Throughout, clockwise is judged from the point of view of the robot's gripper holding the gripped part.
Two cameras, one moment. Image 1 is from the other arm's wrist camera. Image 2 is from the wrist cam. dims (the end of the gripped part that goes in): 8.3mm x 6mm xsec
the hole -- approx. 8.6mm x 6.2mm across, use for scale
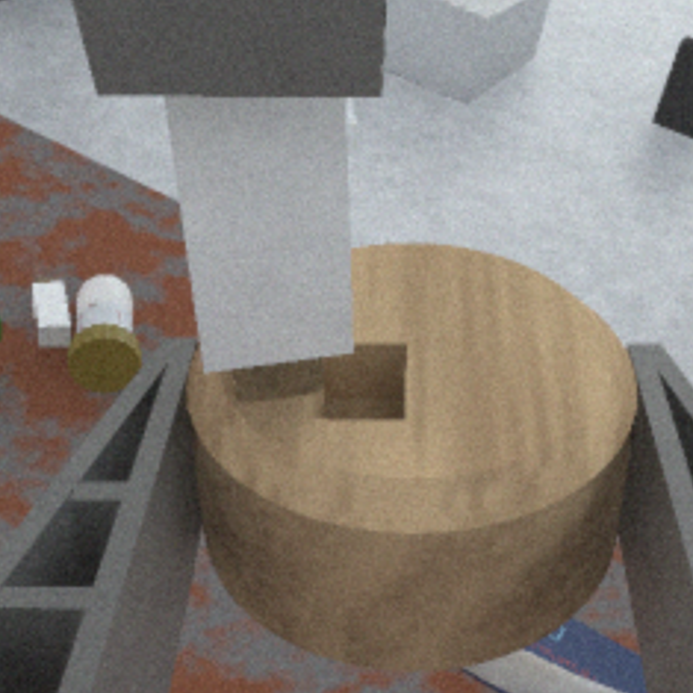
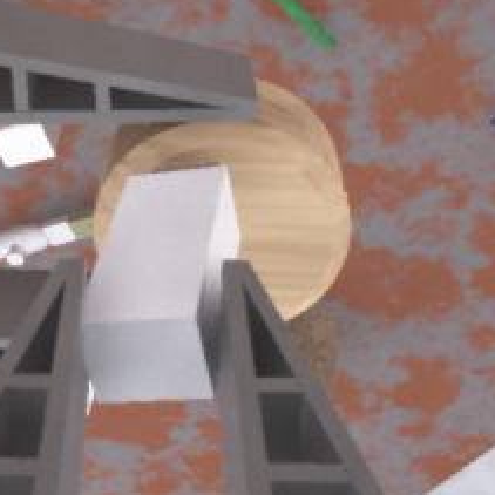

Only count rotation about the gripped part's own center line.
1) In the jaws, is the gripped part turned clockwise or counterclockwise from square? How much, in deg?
Counterclockwise, 12°
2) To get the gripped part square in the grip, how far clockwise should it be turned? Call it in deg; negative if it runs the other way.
12
